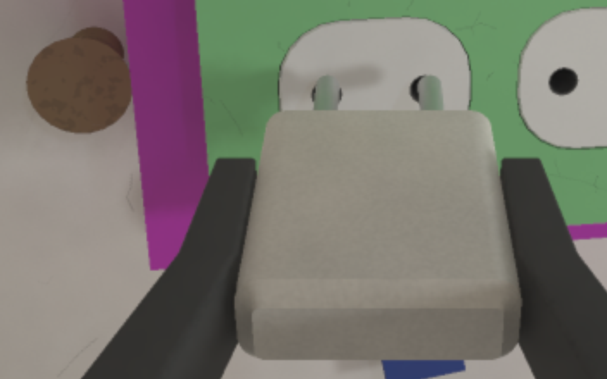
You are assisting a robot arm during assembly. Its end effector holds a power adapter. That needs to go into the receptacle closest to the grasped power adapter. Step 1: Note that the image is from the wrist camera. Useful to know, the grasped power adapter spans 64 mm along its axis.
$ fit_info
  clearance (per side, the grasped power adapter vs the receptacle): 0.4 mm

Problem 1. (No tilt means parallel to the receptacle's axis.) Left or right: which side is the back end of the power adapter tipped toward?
Left
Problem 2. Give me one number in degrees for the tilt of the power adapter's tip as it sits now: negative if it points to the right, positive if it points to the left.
-8°
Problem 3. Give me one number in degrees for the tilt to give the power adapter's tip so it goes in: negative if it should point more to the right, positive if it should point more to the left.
+8°
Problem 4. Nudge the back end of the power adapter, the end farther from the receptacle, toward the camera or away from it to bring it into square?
Toward the camera
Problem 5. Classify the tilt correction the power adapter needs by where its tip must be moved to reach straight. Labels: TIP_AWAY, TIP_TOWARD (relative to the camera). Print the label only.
TIP_AWAY
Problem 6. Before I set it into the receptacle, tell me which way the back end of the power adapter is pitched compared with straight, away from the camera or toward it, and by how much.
Away from the camera by 7°
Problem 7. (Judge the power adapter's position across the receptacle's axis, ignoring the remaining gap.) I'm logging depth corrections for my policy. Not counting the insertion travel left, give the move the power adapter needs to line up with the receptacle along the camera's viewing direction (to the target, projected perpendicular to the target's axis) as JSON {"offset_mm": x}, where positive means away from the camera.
{"offset_mm": 4}
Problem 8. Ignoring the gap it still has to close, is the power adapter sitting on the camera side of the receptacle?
Yes
